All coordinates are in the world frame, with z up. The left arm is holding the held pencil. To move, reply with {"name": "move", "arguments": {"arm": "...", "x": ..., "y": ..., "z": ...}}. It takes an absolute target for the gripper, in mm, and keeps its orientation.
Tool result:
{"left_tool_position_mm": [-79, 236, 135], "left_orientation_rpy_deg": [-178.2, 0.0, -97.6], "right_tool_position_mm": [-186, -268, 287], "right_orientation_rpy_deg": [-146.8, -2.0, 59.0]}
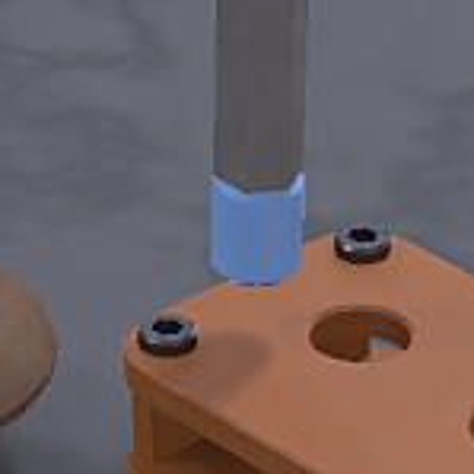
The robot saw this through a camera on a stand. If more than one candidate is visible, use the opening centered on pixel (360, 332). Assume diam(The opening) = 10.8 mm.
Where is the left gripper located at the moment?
[-79, 236, 135]

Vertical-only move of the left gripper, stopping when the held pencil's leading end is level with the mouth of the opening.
{"name": "move", "arguments": {"arm": "left", "x": -79, "y": 236, "z": 127}}
